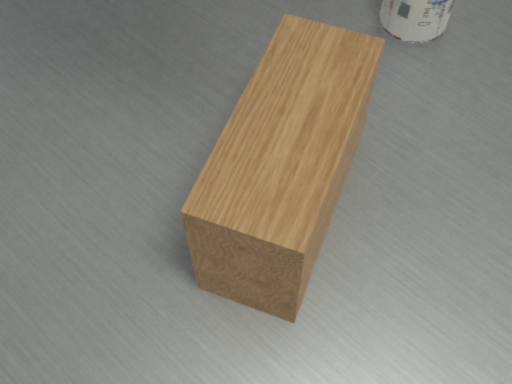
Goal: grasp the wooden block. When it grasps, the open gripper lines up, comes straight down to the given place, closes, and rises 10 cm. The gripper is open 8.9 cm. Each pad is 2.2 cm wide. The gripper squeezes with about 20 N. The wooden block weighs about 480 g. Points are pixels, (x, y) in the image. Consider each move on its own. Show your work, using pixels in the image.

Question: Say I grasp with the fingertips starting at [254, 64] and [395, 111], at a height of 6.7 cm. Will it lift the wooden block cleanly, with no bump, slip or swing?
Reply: Way in: clear.
The fingers overlap it by 2.3 cm from their tips.
Width at the pads: 6.1 cm
Once gripped, the pads press on it head-on.
Weight: about 480 g
Center of mass: [289, 166], 4.7 cm horizontally from the middle of where it's gripped
The pads can hold that.
Answer: Yes

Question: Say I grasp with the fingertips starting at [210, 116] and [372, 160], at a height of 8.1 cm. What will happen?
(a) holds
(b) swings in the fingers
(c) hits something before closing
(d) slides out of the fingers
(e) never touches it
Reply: Way in: clear.
The fingers overlap it by 1.0 cm from their tips.
Width at the pads: 6.1 cm
Once gripped, the pads press on it head-on.
Weight: about 480 g
Center of mass: [289, 166], 0.7 cm horizontally from the middle of where it's gripped
The pads can hold that.
Answer: a

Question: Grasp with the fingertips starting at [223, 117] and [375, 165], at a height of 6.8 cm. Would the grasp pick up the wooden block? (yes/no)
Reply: Way in: clear.
The fingers overlap it by 2.3 cm from their tips.
Width at the pads: 6.1 cm
Once gripped, the pads press on it head-on.
Weight: about 480 g
Center of mass: [289, 166], 0.3 cm horizontally from the middle of where it's gripped
The pads can hold that.
Answer: yes

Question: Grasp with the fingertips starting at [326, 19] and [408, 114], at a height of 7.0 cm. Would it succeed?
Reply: Way in: clear.
The fingers overlap it by 2.1 cm from their tips.
They meet a corner or a slope.
That's too steep for friction to hold.
Answer: No.

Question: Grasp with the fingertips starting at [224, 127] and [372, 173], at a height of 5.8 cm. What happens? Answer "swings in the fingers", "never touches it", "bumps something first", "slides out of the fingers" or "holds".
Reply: Way in: clear.
The fingers overlap it by 3.3 cm from their tips.
Width at the pads: 6.0 cm
Once gripped, the pads press on it head-on.
Weight: about 480 g
Center of mass: [289, 166], 0.4 cm horizontally from the middle of where it's gripped
The pads can hold that.
Answer: holds
